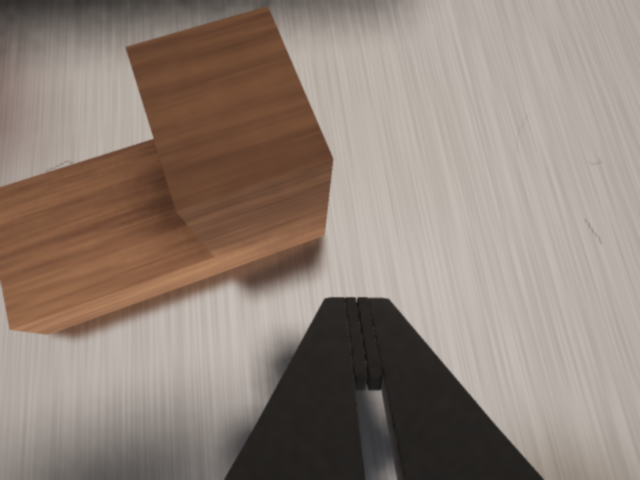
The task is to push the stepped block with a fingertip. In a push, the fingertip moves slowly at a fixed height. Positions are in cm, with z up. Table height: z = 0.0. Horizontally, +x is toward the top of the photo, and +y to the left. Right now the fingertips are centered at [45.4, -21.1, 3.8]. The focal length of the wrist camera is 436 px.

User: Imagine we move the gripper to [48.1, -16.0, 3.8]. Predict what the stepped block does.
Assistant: It slides, and turns clockwise by about 25° (seen from above).

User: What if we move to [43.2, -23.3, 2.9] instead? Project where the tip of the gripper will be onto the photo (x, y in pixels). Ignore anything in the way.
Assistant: [449, 404]

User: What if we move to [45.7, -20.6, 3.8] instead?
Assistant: [333, 286]
